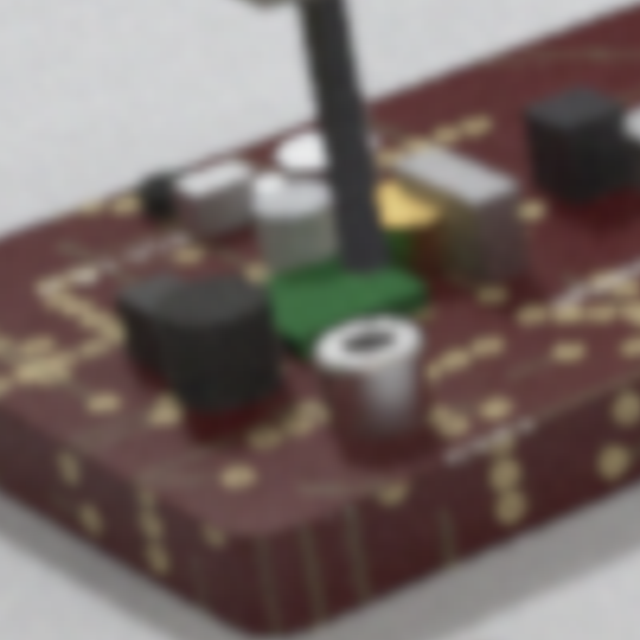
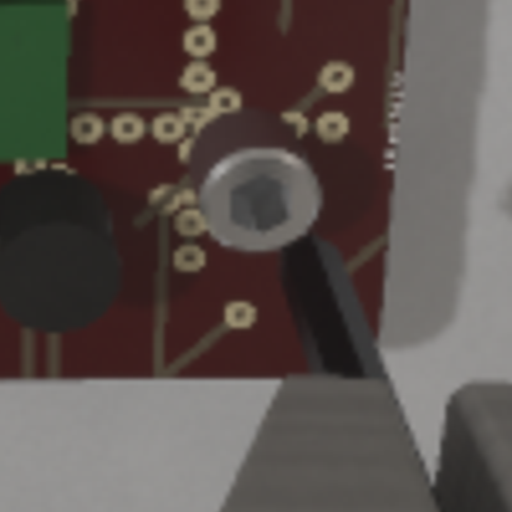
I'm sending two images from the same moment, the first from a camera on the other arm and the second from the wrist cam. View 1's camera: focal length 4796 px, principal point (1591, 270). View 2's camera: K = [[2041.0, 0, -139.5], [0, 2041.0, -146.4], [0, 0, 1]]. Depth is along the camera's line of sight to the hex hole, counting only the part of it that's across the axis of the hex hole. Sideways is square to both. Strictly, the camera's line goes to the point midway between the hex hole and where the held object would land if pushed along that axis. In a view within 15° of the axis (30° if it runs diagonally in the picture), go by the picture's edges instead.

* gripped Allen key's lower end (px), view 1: (366, 267)
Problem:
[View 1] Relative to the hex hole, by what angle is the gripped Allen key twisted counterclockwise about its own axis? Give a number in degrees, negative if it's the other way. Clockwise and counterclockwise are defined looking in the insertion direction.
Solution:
-2.5
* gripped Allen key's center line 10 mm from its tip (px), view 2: (346, 367)
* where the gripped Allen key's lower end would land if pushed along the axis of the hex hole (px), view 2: (286, 205)
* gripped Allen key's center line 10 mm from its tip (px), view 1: (342, 122)
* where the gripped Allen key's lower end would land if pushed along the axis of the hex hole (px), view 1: (380, 348)
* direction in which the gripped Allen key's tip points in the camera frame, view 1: [0.04, 0.90, 0.43]
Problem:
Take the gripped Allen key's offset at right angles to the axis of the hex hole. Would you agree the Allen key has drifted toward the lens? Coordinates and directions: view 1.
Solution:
Yes
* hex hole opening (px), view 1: (368, 342)
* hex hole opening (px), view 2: (260, 204)
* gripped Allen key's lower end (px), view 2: (306, 259)
